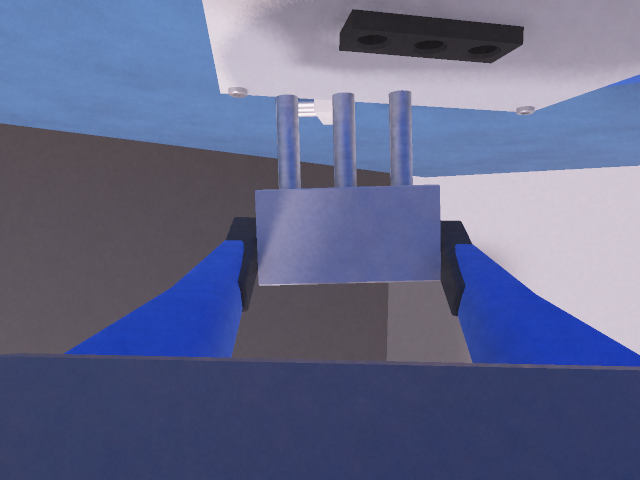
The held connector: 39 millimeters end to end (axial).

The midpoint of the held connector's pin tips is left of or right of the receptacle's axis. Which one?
left

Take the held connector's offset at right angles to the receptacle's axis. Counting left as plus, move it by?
-17.4 mm

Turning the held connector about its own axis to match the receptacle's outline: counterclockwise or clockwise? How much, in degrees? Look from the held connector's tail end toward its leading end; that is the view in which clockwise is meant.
clockwise, 11°

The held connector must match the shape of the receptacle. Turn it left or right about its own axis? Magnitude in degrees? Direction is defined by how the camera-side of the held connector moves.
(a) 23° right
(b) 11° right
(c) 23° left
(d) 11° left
b

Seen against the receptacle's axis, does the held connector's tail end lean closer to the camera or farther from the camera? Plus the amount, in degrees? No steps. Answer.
farther, 1°

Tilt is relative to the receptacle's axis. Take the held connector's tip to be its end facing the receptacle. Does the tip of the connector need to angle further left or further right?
Further right

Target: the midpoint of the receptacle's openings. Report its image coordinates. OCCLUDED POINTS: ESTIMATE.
[428, 47]

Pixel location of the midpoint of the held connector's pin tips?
[343, 95]

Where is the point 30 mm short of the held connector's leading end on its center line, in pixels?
[346, 236]

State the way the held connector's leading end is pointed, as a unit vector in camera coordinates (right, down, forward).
[-0.03, -1.00, -0.07]

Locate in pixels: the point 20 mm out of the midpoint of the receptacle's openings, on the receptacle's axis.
[425, 146]

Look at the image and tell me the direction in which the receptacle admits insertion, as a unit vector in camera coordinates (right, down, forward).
[0.02, -1.00, -0.06]

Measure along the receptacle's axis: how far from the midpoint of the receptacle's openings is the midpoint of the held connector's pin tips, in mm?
9.2 mm

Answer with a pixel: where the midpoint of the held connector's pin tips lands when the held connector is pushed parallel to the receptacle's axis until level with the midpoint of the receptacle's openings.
[344, 50]
